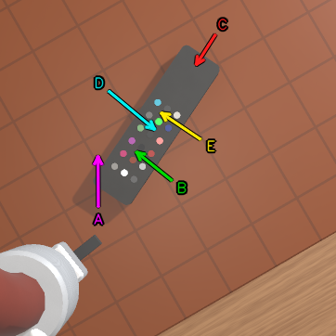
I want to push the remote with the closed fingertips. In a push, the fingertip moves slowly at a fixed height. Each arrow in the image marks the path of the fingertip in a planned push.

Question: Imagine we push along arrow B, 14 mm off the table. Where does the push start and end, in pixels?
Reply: From [171, 180] to [136, 152]

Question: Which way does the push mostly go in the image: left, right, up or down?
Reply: left

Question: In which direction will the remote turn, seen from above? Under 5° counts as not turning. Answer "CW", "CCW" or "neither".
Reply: CW
